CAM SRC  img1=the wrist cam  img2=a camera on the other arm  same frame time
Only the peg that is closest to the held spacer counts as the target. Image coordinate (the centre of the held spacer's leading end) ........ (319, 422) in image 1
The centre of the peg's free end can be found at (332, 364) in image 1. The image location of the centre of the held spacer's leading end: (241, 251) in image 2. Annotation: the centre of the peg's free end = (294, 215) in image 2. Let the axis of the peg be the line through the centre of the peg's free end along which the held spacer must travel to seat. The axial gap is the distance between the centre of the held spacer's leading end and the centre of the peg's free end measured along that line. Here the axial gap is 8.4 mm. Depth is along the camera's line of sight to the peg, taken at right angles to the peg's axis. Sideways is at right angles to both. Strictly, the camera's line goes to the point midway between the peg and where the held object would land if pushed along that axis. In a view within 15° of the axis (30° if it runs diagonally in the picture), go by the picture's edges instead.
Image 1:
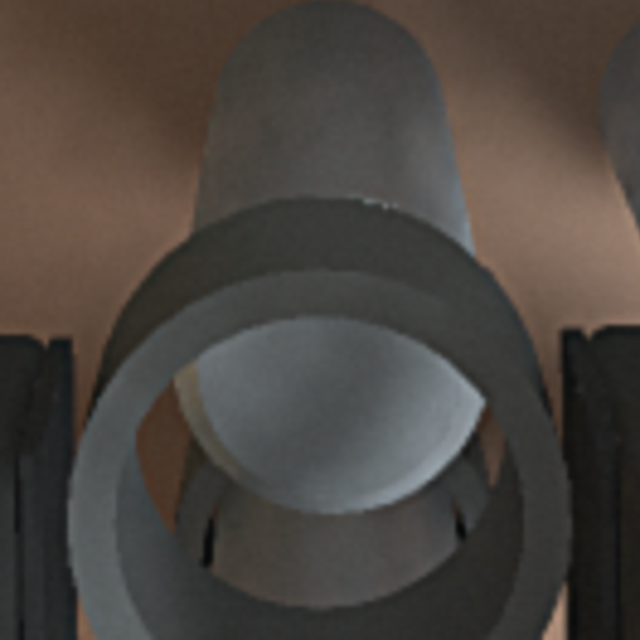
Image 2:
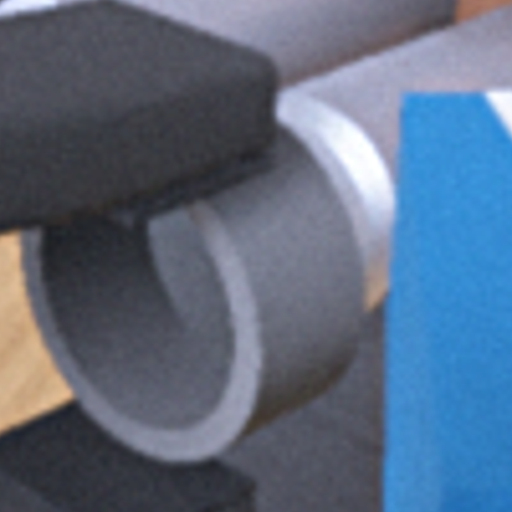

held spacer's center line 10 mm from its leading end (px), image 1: (319, 488)
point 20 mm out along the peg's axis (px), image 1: (333, 488)
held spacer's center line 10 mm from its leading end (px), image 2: (168, 284)
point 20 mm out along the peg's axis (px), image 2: (151, 278)
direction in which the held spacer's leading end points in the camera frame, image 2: [0.72, -0.23, 0.66]
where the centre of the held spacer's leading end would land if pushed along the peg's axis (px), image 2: (298, 225)
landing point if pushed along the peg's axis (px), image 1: (319, 374)
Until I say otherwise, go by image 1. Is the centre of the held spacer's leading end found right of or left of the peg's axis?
left
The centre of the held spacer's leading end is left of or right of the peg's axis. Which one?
left
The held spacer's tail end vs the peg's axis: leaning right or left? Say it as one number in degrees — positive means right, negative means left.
0.0
